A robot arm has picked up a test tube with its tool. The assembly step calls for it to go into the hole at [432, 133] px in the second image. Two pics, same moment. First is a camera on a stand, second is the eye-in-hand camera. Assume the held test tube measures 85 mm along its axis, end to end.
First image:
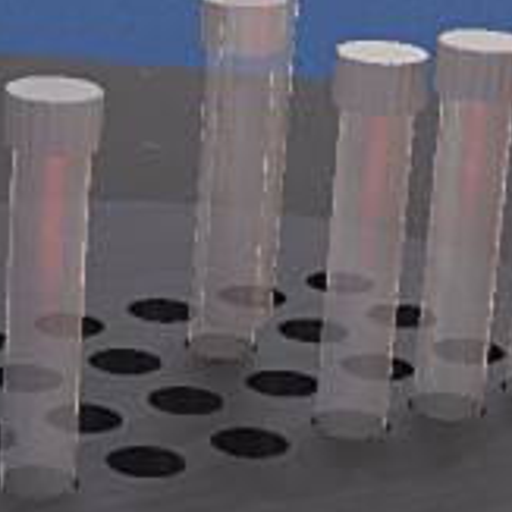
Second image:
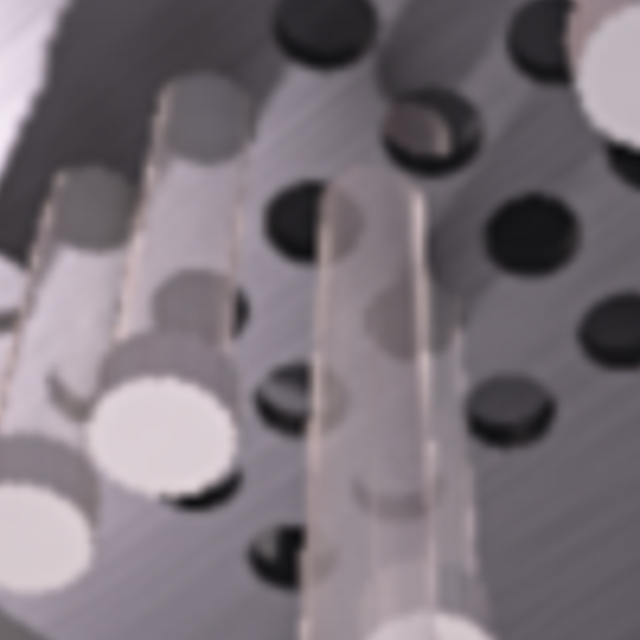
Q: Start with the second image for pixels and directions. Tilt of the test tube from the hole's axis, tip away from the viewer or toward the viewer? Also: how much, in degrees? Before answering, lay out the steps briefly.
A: If it were straight, the test tube would be seen about 31° from end-on
It's seen about 30° from end-on
Its tail end leans 31 - 30 = 1° toward the viewer, so its tip points away from the viewer
Final answer: Away, 1 deg
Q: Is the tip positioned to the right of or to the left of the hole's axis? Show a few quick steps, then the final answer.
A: Tip at (372, 204), hole at (432, 133)
Gap along the axis ≈ 11.2 mm
Pushed straight in, it lands at (371, 141)
Its miss has a component of 61.3 px to the left
Scale that way ≈ 10.93 px/mm
Offset = 61.3 / 10.93 = 5.6 mm
Final answer: Left
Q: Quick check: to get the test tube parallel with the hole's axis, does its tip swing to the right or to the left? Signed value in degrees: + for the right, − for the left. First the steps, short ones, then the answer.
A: Tip at (372, 204)
50 mm back along its center line: (369, 582)
If it were straight, that would be at (375, 594)
The difference has a component of 5.5 px to the left
At about 15.17 px/mm, that's 5.5 / 15.17 = 0.4 mm
Its tail end leans asin(0.4 / 50) = 0° that way
Final answer: 0
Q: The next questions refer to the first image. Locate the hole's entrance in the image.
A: (185, 400)
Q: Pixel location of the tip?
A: (236, 319)
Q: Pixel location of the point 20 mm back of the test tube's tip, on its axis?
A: (247, 166)
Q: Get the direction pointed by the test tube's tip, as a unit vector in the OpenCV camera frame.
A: [-0.03, 0.93, 0.38]
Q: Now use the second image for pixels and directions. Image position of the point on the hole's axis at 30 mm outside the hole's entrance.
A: (444, 319)
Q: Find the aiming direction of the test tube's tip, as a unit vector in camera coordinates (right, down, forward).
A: [0.00, -0.52, 0.85]
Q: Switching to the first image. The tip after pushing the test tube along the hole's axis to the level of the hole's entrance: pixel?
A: (230, 403)
